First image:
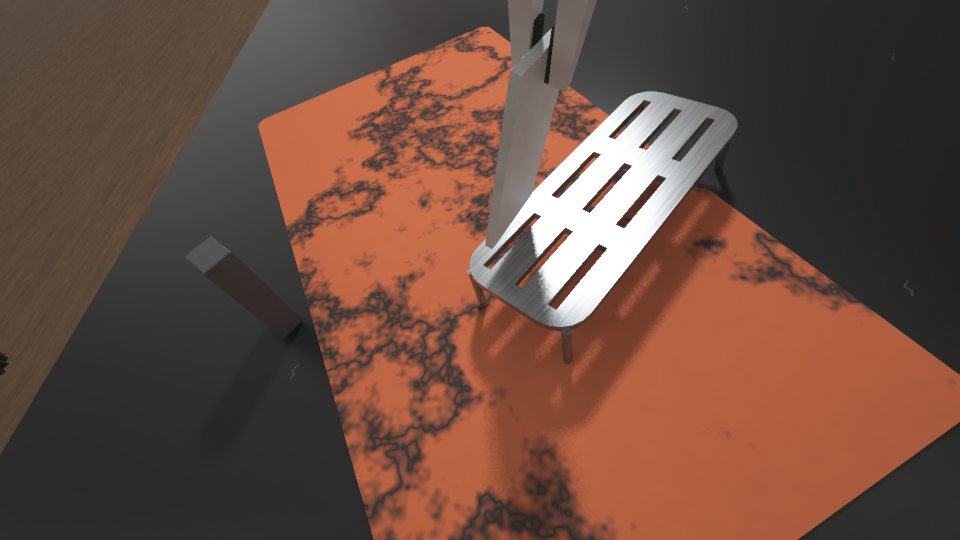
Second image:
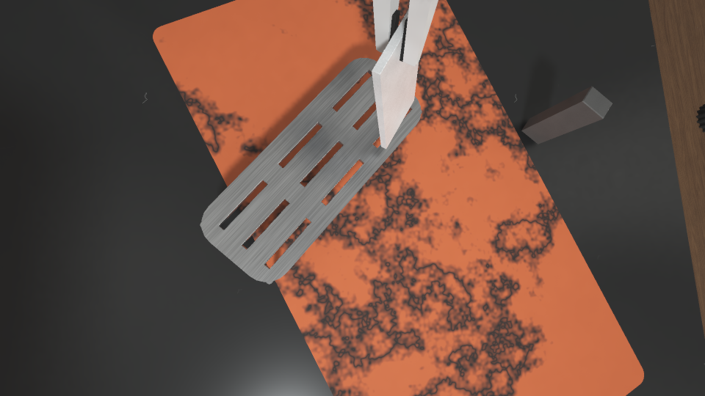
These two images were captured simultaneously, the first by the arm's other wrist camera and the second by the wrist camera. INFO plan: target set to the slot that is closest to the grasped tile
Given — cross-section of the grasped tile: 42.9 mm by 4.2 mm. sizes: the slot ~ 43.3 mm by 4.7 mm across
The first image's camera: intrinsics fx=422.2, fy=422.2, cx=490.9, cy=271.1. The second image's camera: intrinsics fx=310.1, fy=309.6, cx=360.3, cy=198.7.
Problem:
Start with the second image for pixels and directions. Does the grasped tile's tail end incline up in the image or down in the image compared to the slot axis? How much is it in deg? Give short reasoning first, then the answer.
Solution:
Tip at (397, 123)
50 mm back along its center line: (398, 86)
If it were straight, that would be at (421, 93)
The difference has a component of 7.1 px up in the image
At about 1.66 px/mm, that's 7.1 / 1.66 = 4.3 mm
Its tail end leans asin(4.3 / 50) = 5° that way, so its tip points down in the image
Final answer: Up, 5 degrees
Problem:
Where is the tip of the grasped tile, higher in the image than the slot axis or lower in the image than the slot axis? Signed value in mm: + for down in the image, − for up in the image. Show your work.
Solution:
Tip at (397, 123), slot at (392, 126)
Gap along the axis ≈ 13.7 mm
Pushed straight in, it lands at (393, 129)
Its miss has a component of 3.3 px down in the image
Scale that way ≈ 1.24 px/mm
Offset = 3.3 / 1.24 = 2.7 mm
Final answer: 2.7
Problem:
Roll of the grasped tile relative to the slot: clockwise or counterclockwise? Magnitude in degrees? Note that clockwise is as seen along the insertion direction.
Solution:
Counterclockwise, 11 degrees
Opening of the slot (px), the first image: (513, 239)
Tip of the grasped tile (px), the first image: (509, 218)
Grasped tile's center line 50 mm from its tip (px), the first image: (525, 143)
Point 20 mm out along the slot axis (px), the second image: (399, 116)
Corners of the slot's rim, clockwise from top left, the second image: (407, 105), (412, 109), (377, 148), (372, 143)
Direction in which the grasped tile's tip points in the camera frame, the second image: [0.11, 0.19, 0.98]
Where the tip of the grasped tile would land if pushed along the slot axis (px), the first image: (512, 236)
